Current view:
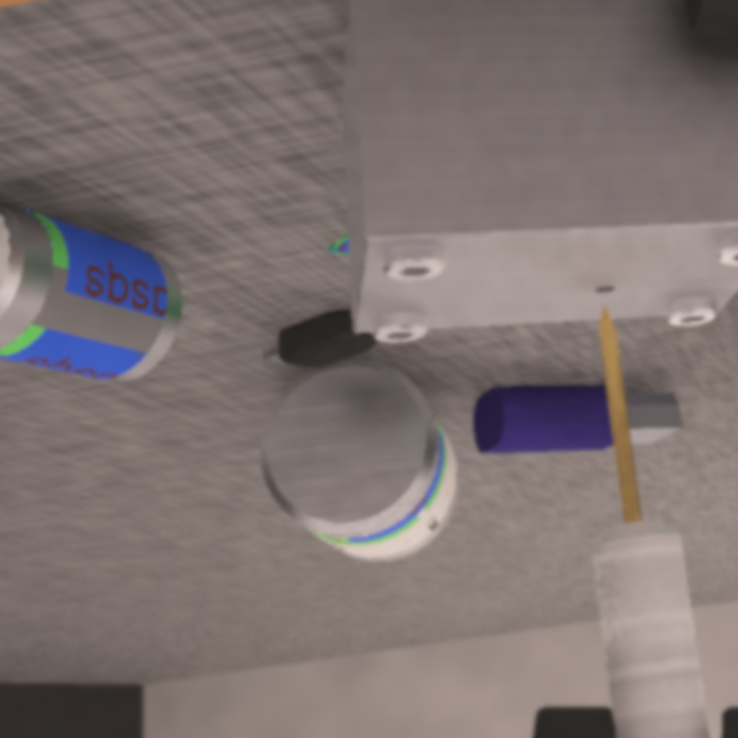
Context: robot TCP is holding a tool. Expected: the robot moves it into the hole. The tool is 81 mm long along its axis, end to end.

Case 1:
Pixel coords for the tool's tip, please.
(604, 306)

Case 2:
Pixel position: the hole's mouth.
(604, 289)

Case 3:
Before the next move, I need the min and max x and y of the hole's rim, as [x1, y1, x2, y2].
[593, 286, 615, 292]

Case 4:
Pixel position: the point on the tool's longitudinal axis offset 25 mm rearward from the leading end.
(630, 501)

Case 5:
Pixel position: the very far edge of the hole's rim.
(604, 292)

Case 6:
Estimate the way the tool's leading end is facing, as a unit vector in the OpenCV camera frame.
[-0.15, -0.92, 0.36]

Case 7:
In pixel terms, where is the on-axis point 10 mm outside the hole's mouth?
(612, 367)

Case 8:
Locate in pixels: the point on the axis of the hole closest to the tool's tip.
(605, 297)

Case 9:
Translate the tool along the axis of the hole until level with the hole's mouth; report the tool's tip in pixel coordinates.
(603, 298)

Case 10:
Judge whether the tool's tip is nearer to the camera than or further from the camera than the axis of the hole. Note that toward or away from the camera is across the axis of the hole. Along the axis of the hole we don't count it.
Further

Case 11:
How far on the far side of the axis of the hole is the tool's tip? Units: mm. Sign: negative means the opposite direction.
3.9

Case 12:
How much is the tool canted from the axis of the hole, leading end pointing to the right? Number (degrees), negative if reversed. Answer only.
-2
